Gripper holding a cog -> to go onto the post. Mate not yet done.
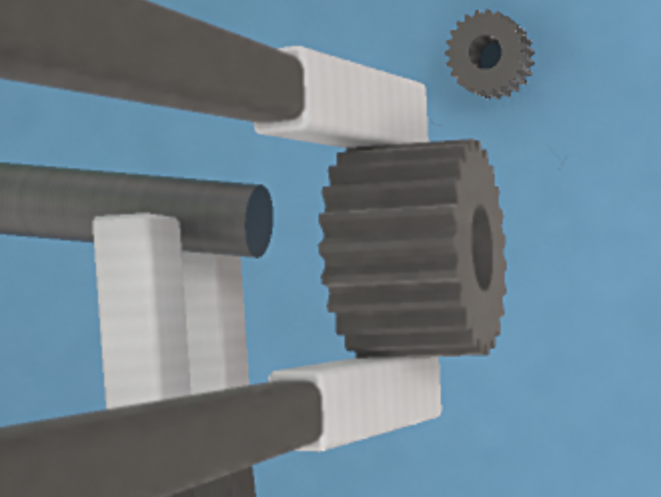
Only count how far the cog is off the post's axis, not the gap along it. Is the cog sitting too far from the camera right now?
No
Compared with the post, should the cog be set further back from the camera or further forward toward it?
Further back
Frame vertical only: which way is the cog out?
Toward the bottom
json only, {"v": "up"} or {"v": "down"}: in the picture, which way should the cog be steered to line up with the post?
{"v": "up"}
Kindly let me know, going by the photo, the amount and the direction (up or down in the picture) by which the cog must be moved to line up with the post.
Up, 3.1 mm
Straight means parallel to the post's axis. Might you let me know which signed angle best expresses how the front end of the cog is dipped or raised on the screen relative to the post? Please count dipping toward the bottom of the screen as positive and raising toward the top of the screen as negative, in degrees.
+8°
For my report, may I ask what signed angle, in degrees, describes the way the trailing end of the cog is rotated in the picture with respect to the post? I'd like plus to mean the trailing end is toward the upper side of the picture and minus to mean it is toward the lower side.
+8°
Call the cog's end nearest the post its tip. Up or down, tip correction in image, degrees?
Up 8°
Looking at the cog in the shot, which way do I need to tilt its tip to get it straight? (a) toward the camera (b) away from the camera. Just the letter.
a
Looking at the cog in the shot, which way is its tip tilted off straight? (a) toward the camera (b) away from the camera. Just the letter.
b
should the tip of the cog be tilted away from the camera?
no
